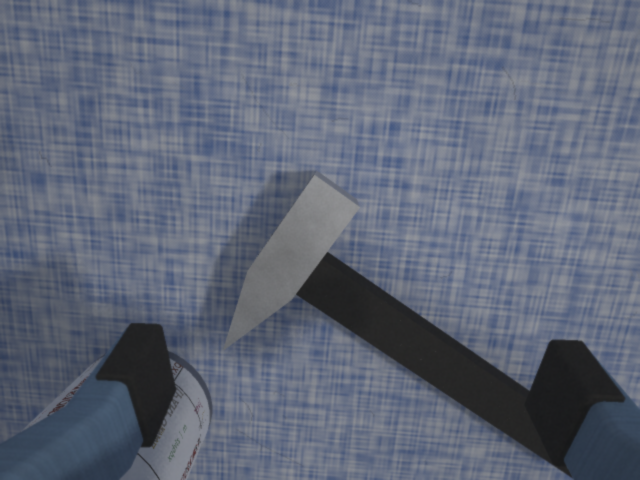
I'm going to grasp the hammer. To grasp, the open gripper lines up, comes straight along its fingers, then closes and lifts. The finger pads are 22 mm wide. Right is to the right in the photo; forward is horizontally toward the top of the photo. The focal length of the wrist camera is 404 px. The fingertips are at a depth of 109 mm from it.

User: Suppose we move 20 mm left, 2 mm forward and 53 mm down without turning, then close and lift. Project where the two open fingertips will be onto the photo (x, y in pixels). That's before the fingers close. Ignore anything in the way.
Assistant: [170, 282] and [418, 291]

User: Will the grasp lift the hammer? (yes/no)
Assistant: no

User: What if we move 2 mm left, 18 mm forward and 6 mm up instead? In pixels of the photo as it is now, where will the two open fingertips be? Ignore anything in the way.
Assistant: [148, 306] and [550, 321]

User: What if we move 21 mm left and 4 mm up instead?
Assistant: [86, 365] and [460, 380]
